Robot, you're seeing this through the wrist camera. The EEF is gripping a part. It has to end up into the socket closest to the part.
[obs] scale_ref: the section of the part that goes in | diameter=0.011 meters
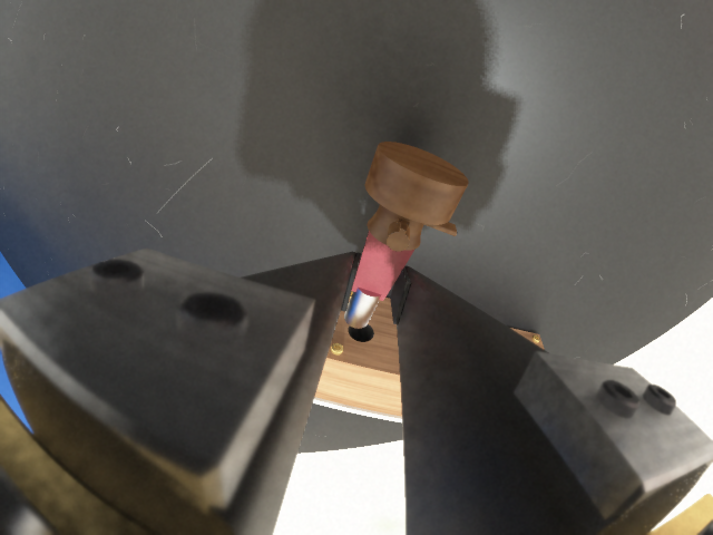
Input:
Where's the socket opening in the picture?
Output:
(361, 331)

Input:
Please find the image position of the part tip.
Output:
(356, 318)

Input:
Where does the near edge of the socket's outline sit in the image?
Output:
(358, 341)

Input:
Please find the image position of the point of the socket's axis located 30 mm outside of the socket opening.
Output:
(376, 284)

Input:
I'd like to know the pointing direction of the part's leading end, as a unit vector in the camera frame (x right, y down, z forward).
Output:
[-0.28, 0.73, 0.62]

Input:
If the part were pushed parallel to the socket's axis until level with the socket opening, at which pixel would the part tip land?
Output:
(351, 335)

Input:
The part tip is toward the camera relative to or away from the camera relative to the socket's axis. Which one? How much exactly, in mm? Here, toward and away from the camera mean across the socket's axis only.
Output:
Toward, 4.0 mm

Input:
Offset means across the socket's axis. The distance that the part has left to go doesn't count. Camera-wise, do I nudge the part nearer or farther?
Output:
farther

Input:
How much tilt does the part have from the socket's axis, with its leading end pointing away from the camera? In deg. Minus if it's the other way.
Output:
1

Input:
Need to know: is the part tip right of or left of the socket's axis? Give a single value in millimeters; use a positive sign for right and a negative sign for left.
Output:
-3.9

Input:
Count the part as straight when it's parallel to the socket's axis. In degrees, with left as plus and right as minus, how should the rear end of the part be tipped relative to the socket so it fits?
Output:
+5°
